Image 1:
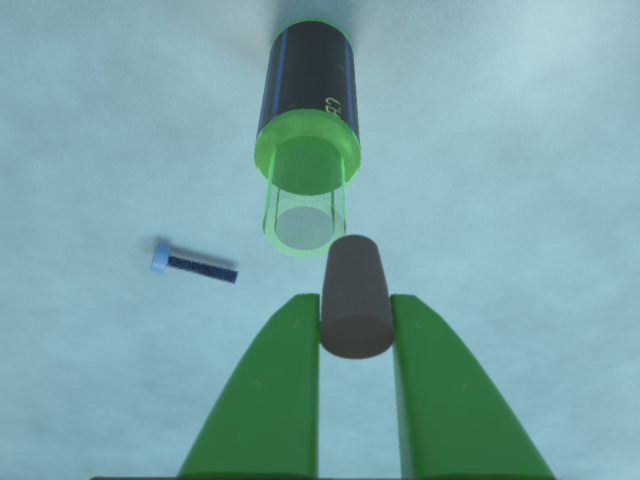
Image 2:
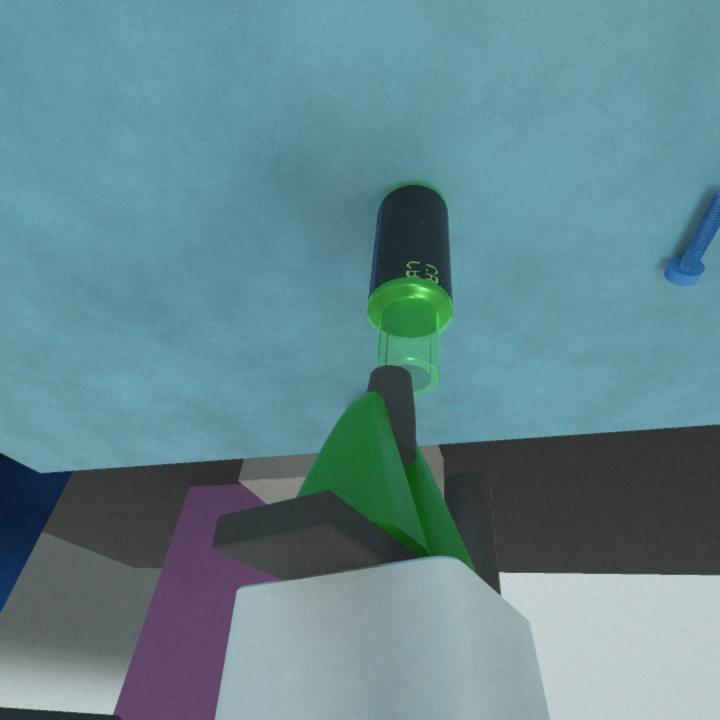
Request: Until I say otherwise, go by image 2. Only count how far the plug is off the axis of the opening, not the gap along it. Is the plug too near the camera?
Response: Yes

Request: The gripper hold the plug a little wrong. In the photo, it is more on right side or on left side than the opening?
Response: Left side

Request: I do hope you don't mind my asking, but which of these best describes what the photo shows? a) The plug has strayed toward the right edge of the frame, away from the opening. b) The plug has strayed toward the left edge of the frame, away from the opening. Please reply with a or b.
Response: b

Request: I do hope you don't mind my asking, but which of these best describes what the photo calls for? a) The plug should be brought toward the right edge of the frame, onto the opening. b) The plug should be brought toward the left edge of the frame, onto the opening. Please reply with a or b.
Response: a
